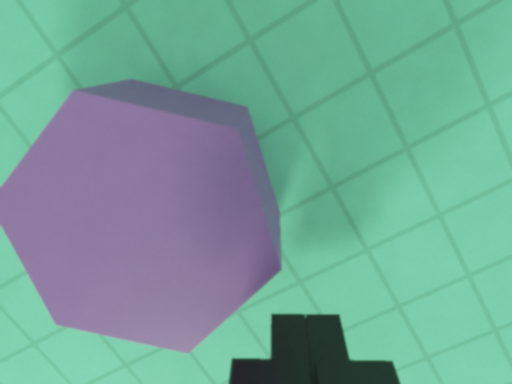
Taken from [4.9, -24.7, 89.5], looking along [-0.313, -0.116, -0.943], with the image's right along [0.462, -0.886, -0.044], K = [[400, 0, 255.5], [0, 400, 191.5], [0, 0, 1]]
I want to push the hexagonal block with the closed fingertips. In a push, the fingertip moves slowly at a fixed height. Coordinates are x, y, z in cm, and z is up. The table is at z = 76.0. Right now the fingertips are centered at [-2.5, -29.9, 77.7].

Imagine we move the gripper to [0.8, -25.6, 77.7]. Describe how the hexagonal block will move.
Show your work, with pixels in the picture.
The push goes from [304, 323] to [237, 189].
In the picture, it goes mostly up.
The center of mass is at [158, 208]. Projected to the push's height, it's at [161, 204].
The push's line passes right of the center of mass.
Pushing up, right of the center of mass, turns it counterclockwise.
Answer: It slides, and turns counterclockwise by about 20° (seen from above).
